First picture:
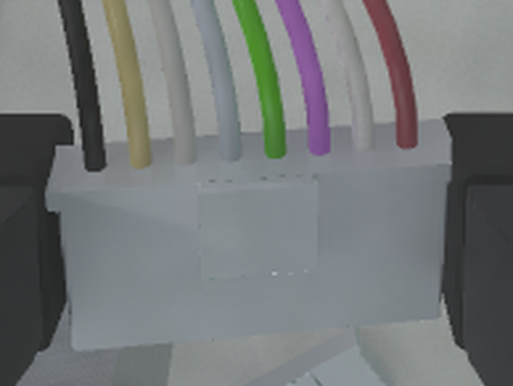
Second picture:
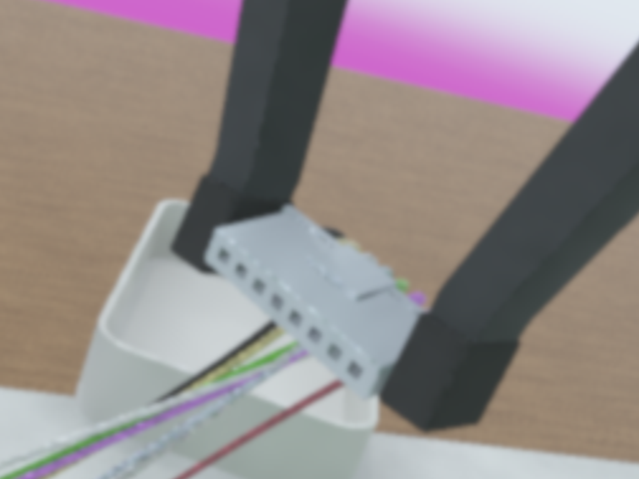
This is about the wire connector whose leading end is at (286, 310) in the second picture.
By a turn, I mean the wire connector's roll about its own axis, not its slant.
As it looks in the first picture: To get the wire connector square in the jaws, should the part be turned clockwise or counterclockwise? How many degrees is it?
Clockwise, 6.7°

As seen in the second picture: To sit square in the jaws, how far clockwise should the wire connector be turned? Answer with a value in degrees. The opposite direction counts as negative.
-6.7

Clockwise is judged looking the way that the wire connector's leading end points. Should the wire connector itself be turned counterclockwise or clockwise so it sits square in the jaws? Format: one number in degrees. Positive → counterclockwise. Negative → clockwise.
-6.7
